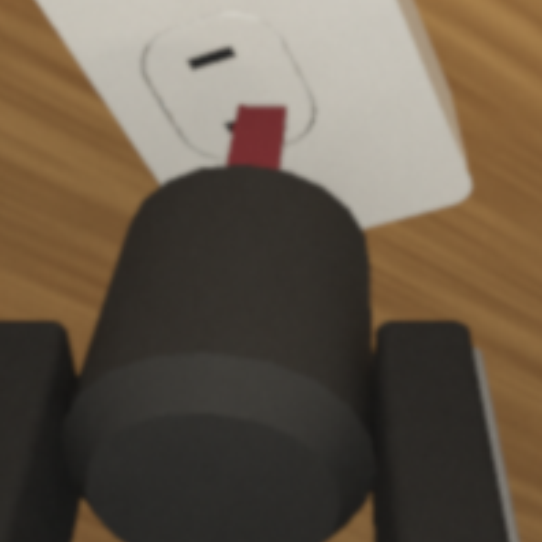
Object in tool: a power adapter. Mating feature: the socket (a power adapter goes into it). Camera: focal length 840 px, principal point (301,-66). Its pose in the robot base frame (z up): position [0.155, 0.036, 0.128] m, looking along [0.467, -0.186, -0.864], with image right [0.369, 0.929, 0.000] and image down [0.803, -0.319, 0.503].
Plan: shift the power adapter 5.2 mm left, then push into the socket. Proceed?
No. Swing the power adapter's tail end 4° right and 6° away from the camera, pivoting on its tip. Roll it 22° counterclockwise, as seen from its tail end. Then make that move, and guide it straight in.
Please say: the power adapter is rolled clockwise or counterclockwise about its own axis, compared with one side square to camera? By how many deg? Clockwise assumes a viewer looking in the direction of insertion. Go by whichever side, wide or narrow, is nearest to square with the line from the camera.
Counterclockwise, 8°
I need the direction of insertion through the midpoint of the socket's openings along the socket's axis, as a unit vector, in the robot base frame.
[0.00, 0.00, -1.00]
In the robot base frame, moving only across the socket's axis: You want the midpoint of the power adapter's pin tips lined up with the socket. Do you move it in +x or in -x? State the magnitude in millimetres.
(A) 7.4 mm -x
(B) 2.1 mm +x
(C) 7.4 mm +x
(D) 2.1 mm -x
D
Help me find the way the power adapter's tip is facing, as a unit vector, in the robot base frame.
[0.12, 0.01, -0.99]
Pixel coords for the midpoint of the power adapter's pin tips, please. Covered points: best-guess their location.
(263,148)
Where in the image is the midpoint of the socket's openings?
(230,90)
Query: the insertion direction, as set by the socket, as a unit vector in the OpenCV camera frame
[0.00, -0.50, 0.86]
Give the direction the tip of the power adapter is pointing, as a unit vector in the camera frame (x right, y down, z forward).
[0.05, -0.40, 0.91]
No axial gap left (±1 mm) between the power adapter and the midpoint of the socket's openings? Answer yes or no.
No
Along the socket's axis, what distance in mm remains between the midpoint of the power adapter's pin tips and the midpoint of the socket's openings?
11.2 mm
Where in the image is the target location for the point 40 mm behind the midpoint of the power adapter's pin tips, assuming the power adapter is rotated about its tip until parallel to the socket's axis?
(246,468)
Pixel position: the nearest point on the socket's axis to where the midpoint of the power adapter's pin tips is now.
(223,147)
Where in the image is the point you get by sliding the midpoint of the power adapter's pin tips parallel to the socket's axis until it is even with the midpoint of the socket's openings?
(266,91)
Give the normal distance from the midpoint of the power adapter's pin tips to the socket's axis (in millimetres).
5.2 mm
